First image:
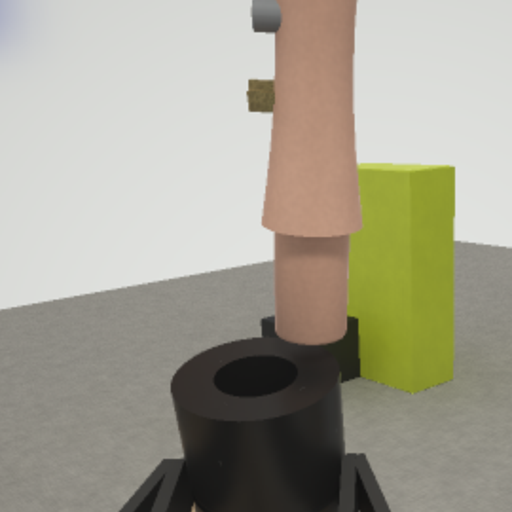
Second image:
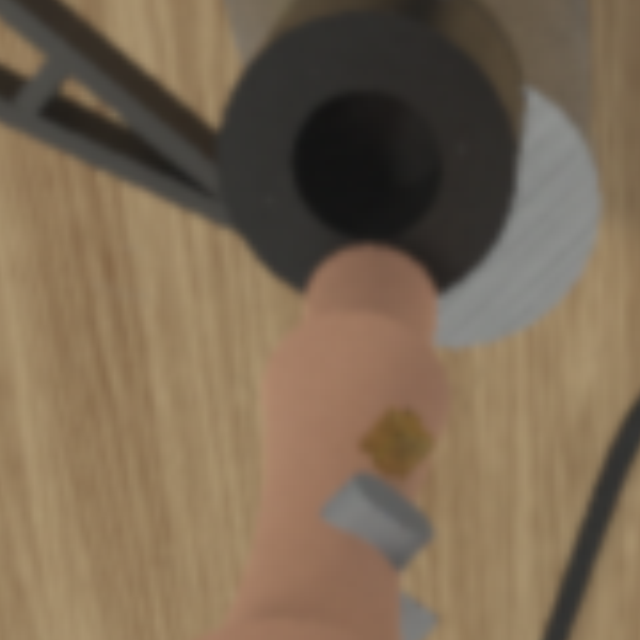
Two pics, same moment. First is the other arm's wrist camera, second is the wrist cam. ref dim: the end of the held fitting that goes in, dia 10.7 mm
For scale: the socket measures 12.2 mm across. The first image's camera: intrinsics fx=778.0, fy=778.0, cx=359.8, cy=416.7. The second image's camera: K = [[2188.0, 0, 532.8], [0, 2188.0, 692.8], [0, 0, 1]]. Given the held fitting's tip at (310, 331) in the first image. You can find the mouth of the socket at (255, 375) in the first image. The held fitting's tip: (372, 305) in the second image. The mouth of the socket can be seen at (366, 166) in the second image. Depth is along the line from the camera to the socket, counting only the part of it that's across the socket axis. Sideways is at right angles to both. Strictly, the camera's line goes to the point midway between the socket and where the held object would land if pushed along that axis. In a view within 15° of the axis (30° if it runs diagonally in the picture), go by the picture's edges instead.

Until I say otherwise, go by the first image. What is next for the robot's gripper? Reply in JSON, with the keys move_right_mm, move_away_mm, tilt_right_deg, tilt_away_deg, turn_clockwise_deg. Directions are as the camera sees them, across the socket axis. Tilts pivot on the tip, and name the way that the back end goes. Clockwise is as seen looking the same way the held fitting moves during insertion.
{"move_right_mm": -8.7, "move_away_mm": -5.9, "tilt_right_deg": -6, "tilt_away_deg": -4, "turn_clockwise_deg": 0}
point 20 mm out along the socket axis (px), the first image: (237, 241)
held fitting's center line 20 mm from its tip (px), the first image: (312, 195)
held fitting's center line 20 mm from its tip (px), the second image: (352, 422)
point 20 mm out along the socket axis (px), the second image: (340, 237)
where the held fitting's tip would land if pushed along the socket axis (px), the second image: (376, 293)
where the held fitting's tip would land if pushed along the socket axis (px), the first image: (312, 350)

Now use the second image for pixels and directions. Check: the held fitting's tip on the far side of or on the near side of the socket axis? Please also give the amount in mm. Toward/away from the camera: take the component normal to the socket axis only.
9.7 mm to the far side
